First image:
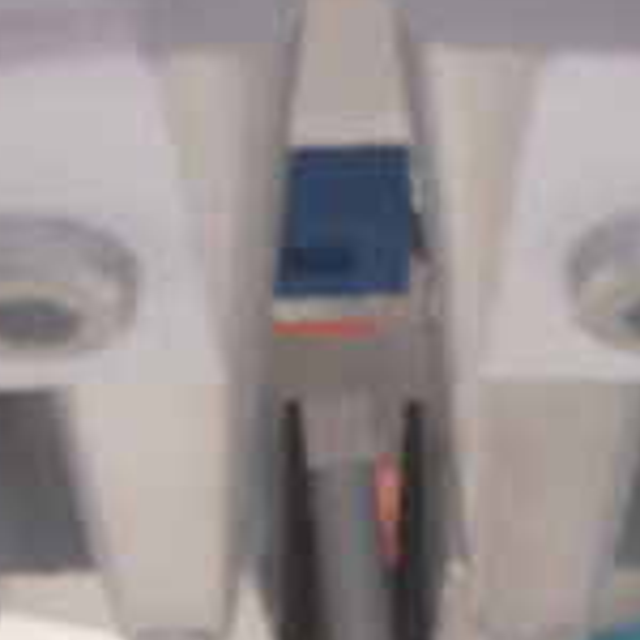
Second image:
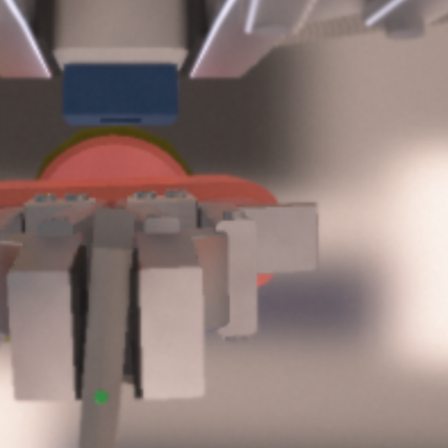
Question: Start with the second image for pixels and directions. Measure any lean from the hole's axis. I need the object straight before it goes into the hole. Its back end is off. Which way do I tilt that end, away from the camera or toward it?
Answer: Away from the camera.
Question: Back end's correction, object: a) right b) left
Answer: a
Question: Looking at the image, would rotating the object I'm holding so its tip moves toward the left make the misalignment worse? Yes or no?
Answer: No
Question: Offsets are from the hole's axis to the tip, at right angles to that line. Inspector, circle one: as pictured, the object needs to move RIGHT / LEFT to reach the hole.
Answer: Right
